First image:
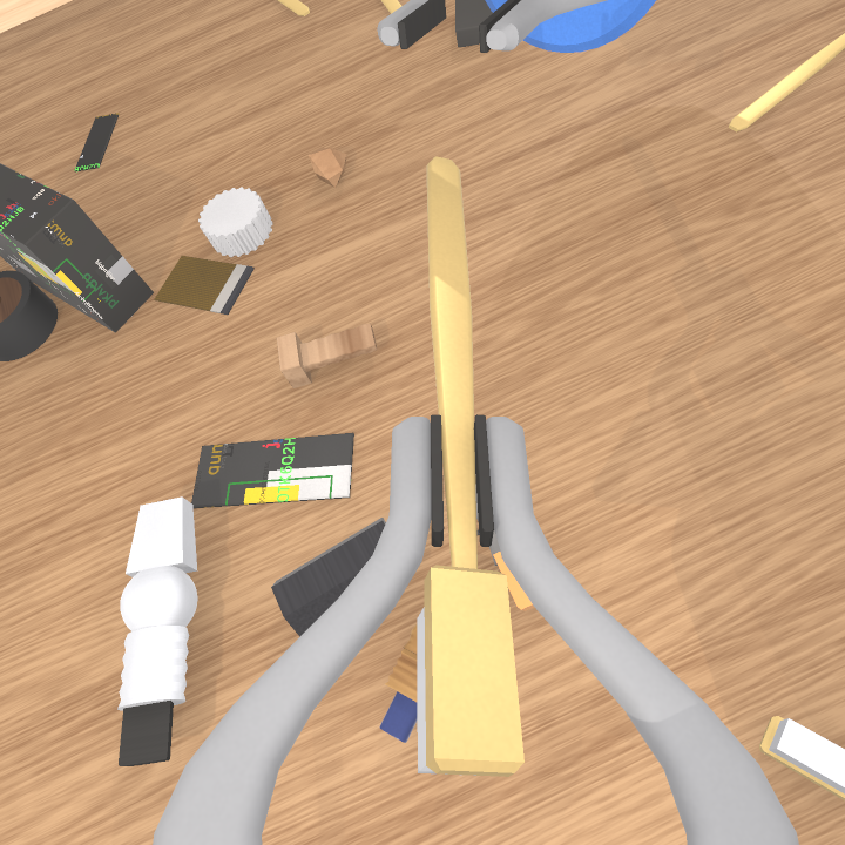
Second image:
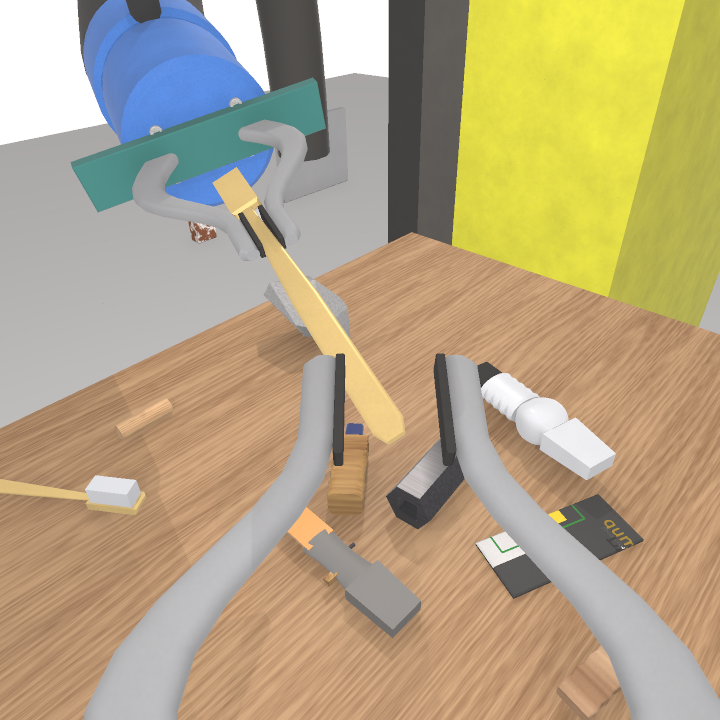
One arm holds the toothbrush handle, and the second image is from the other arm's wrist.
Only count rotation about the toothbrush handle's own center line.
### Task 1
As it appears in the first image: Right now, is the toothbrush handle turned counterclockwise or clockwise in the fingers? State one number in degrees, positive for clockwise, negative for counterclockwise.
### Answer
13.1
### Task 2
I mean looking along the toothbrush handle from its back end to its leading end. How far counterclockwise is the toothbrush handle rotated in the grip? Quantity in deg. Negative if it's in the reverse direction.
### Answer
-13.1
